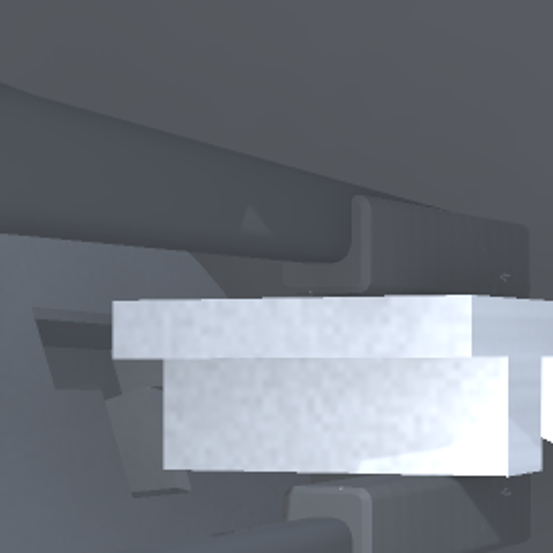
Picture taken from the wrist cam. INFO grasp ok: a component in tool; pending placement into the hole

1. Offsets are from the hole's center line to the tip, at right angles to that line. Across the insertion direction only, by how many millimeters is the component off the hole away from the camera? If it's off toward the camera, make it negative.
+2 mm
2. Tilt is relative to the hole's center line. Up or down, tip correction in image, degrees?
Down 16°
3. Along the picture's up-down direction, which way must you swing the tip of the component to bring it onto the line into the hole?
Downward
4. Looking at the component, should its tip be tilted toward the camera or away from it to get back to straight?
toward
